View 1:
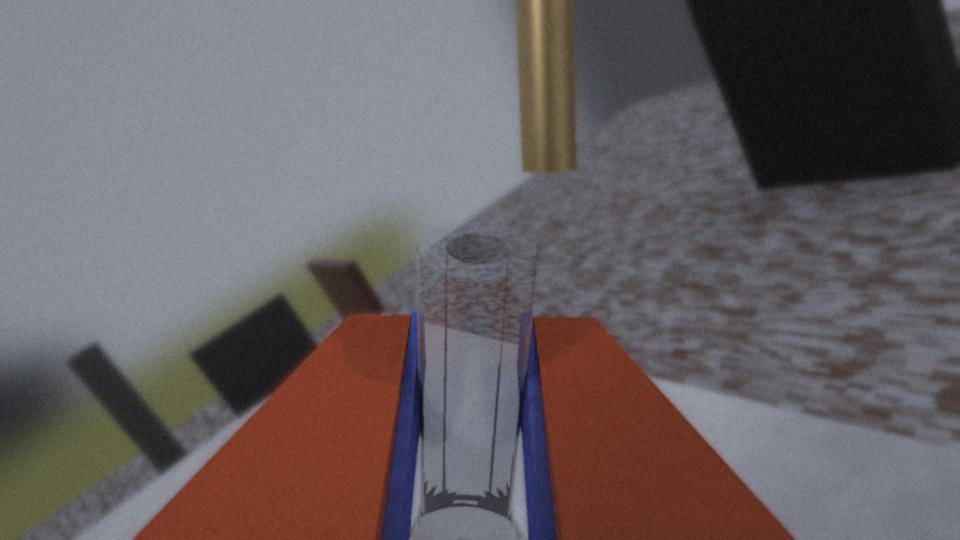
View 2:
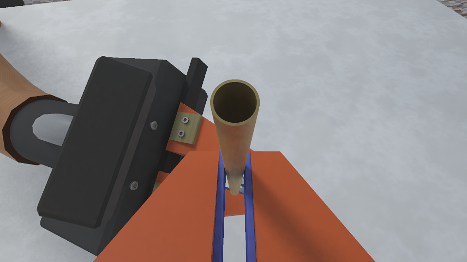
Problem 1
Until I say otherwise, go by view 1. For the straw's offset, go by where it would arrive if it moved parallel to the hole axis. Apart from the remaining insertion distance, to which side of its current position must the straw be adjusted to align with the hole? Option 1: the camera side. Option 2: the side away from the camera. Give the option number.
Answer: 2
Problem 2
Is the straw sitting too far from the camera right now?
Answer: No
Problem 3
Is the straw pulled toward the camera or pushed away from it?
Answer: pulled
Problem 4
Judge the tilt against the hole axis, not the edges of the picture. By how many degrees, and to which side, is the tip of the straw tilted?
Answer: 7° to the right
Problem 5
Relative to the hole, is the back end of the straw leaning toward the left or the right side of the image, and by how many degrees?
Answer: Toward the left side, 7 degrees
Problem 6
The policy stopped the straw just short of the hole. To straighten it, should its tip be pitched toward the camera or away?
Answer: Its tip should be pitched away from the camera.
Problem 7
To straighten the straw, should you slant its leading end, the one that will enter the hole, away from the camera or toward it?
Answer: away
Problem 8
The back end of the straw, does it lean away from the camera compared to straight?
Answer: Yes
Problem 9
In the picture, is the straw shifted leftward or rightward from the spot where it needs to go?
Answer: It's shifted rightward.
